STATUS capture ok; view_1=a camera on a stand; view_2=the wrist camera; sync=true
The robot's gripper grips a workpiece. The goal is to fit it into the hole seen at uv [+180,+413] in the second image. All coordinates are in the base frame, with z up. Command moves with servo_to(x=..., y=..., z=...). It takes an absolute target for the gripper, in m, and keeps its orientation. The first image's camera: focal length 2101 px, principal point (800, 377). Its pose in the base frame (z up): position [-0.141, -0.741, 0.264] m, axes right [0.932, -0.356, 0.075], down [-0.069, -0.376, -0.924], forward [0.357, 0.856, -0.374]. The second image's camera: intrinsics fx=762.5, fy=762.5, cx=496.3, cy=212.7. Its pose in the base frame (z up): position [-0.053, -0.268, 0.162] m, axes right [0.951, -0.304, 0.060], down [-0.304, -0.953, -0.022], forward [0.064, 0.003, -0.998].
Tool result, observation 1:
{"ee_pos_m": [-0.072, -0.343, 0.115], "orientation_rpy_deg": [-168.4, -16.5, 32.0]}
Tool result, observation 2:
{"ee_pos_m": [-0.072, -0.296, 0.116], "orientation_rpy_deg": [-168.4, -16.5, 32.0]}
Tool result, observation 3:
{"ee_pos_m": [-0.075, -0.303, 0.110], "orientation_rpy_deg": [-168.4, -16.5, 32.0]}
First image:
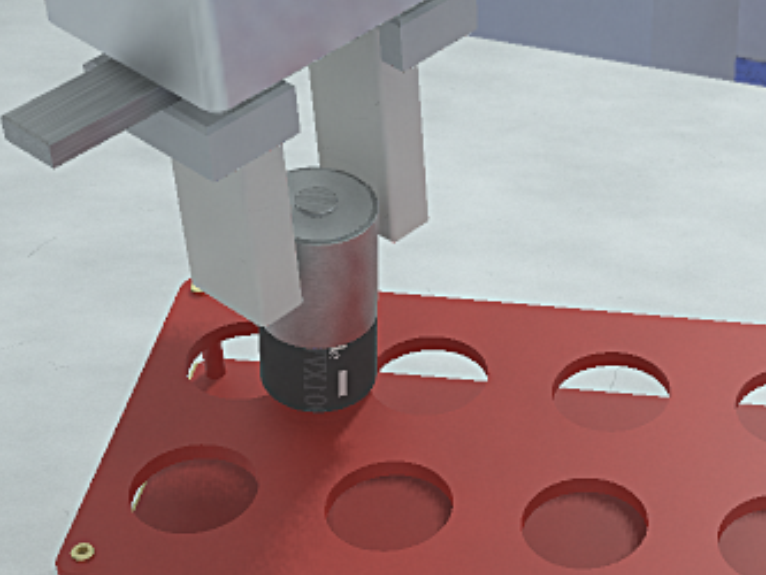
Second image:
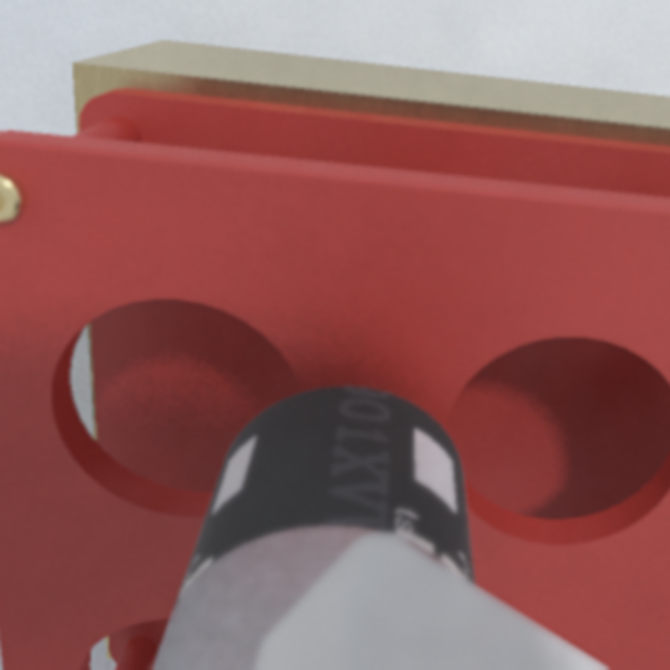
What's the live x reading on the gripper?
-0.075 m

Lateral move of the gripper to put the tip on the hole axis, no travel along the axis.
servo_to(x=-0.090, y=-0.291, z=0.112)

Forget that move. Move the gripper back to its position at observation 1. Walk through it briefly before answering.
Now at [-0.075, -0.303, 0.110]
Move by [0.003, -0.040, 0.005]
x: -0.075 + 0.003 = -0.072
y: -0.303 - 0.040 = -0.343
z: 0.110 + 0.005 = 0.115
Answer: servo_to(x=-0.072, y=-0.343, z=0.115)

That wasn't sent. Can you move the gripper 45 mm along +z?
servo_to(x=-0.075, y=-0.303, z=0.155)
